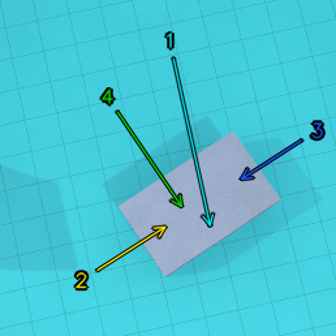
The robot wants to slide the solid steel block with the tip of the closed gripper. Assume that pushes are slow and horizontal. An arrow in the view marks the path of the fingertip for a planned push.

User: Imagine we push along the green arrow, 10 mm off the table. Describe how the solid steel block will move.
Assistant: It slides, and turns counterclockwise by about 45° (seen from above).
